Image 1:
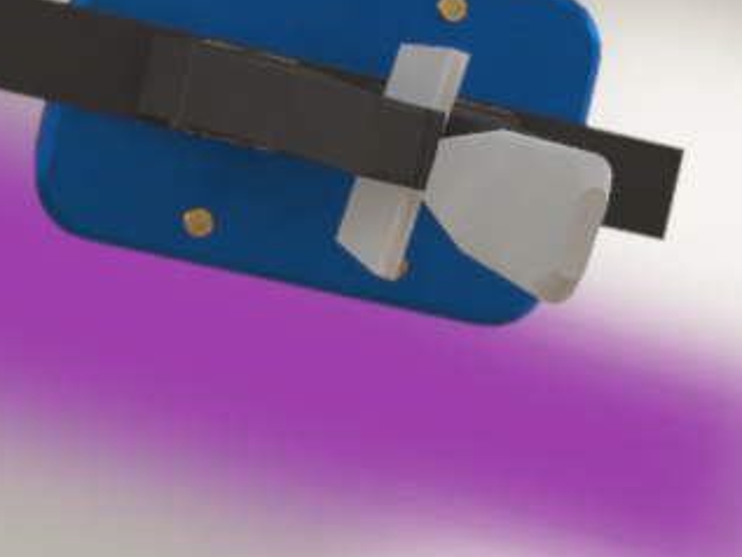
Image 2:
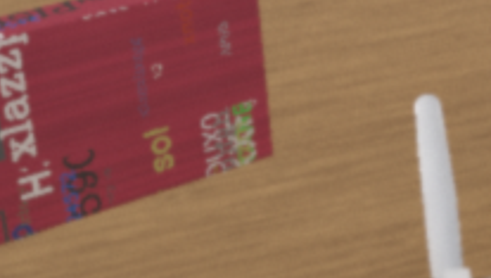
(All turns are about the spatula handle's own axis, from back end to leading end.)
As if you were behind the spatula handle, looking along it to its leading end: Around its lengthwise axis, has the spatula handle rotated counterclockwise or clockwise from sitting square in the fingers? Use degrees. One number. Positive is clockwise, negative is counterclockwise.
-5
